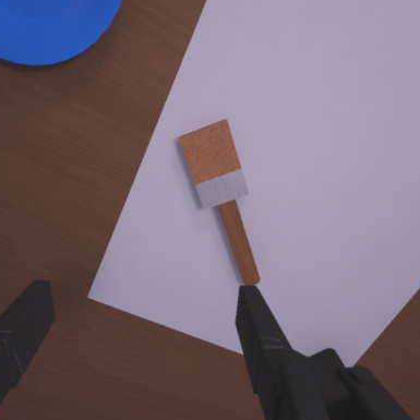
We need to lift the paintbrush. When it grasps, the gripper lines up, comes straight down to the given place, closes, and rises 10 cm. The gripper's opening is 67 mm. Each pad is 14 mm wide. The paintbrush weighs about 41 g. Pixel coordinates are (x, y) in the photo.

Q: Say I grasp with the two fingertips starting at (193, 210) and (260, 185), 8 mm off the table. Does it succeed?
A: Yes
